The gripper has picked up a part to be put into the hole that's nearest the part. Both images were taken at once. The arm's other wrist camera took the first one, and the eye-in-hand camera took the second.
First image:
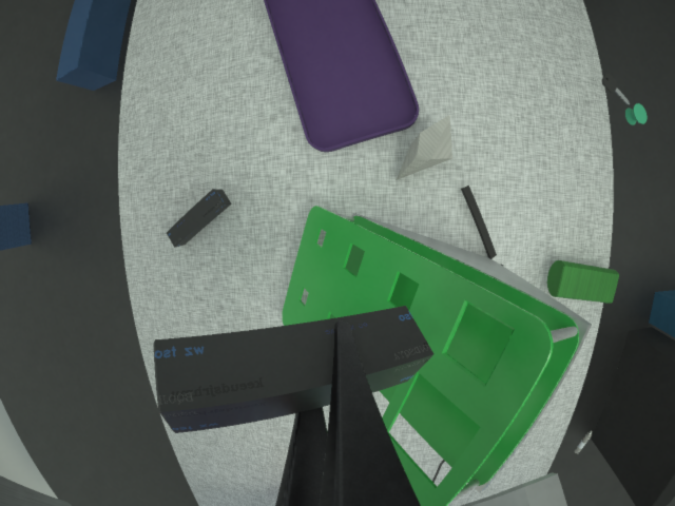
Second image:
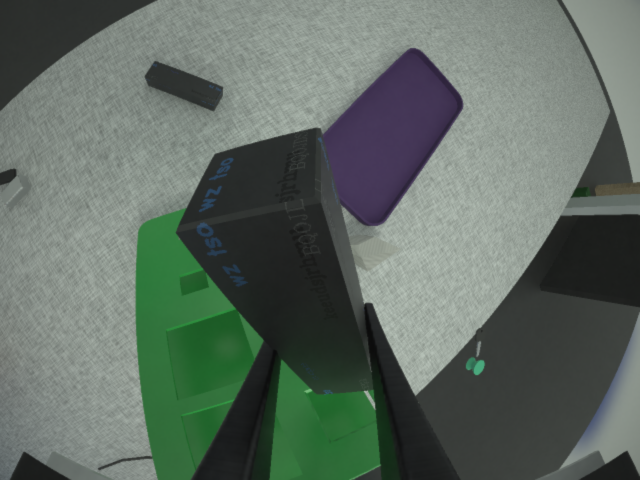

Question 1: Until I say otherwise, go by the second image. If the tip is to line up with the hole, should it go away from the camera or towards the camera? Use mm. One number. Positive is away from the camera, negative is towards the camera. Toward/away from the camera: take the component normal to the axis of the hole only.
-2.9
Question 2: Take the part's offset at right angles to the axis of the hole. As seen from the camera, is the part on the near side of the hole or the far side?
far
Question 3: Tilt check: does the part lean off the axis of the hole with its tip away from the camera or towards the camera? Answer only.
Away
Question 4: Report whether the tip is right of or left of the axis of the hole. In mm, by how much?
Left, 2.3 mm
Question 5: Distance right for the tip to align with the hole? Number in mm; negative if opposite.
+2.3
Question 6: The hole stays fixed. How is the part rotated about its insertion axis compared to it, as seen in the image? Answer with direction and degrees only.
clockwise 25 degrees
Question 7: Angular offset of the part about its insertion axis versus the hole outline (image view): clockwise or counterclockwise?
clockwise
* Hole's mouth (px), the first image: [475, 342]
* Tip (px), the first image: [408, 344]
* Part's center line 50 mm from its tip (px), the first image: [269, 375]
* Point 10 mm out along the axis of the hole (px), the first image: [462, 344]
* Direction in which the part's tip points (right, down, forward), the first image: [0.90, -0.06, 0.44]
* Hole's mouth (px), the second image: [344, 404]
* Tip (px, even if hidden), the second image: [345, 366]
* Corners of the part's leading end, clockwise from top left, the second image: [319, 344], [370, 338], [374, 388], [319, 393]
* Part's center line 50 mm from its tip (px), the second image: [307, 289]
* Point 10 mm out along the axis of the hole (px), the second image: [346, 398]
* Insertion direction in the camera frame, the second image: [0.02, 0.74, 0.67]
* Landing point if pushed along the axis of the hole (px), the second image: [340, 398]
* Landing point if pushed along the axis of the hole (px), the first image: [469, 339]
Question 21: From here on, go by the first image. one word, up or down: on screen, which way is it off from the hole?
up
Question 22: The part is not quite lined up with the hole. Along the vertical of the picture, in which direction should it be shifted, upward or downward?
Downward
